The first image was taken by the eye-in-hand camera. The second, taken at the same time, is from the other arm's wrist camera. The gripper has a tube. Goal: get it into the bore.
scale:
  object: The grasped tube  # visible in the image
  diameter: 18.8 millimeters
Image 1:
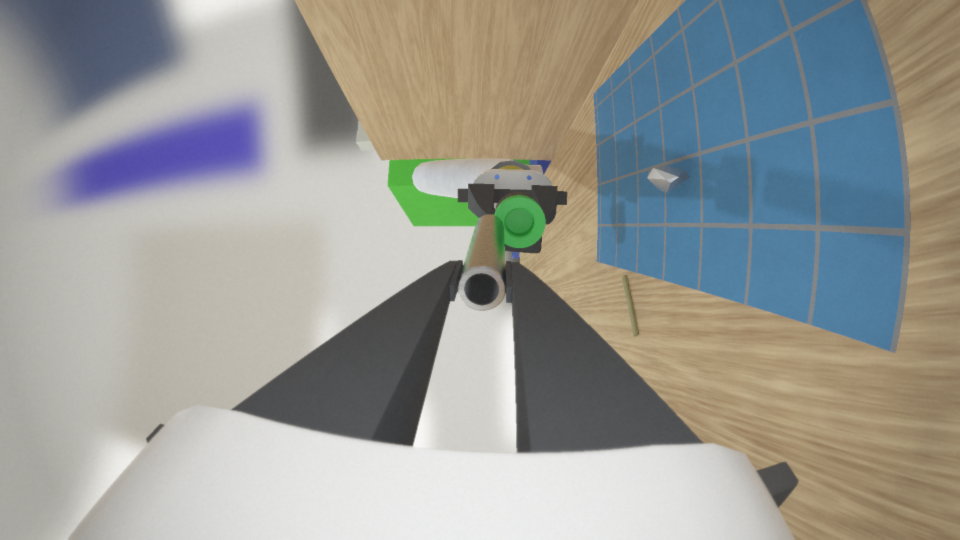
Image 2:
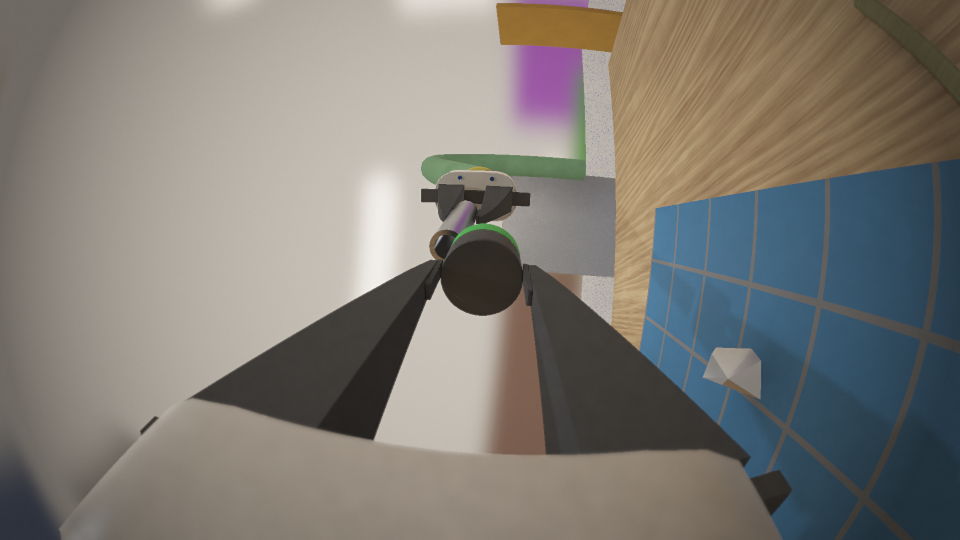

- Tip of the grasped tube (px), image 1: [489, 228]
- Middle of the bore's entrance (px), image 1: [519, 223]
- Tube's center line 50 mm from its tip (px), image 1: [486, 250]
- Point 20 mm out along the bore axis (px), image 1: [521, 230]
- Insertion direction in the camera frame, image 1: [0.06, -0.32, 0.94]
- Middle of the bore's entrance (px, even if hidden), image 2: [484, 258]
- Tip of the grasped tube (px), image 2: [446, 247]
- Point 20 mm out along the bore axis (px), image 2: [486, 246]
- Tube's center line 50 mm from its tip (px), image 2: [458, 226]
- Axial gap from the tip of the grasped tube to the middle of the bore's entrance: 7.9 mm
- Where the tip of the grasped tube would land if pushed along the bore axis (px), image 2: [444, 251]
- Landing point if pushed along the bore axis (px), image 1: [489, 225]
